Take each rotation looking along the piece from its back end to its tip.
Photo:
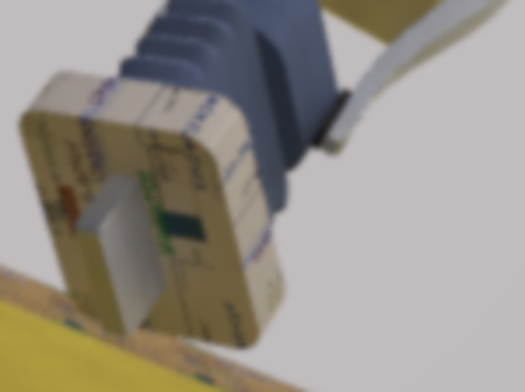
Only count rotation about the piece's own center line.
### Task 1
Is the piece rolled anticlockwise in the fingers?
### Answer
no
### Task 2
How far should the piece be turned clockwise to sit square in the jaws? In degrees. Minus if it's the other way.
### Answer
-31
